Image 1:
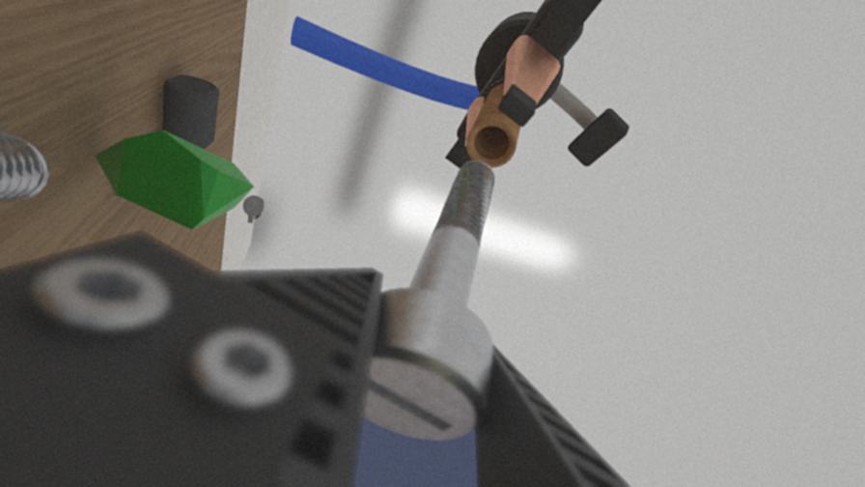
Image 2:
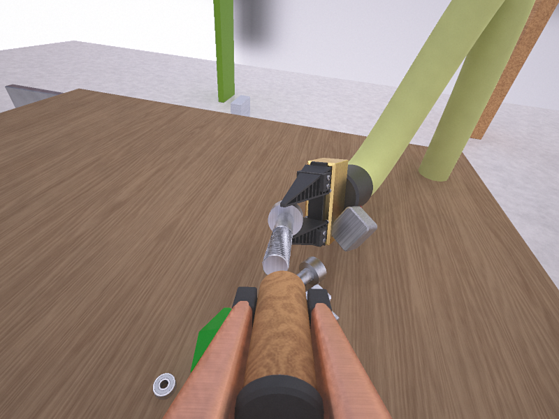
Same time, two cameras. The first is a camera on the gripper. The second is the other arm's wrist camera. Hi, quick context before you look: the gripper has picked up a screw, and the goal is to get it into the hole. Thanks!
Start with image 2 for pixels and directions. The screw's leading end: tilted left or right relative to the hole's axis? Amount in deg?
Left, 4 degrees

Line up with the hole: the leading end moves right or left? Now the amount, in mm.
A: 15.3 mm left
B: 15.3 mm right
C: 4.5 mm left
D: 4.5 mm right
D

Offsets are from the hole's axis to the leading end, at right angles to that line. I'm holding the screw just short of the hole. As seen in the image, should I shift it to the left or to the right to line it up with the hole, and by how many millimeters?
To the right, 4.5 mm
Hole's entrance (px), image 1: (490, 145)
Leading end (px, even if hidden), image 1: (476, 177)
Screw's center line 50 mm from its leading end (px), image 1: (453, 249)
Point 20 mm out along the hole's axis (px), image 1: (483, 164)
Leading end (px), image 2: (275, 266)
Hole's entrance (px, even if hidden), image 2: (282, 291)
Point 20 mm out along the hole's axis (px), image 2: (282, 271)
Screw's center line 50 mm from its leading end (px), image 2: (282, 234)
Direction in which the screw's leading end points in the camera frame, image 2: [-0.08, 0.29, -0.95]
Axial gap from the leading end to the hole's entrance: 24.6 mm
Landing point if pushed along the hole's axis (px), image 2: (273, 290)
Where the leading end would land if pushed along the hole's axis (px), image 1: (485, 152)
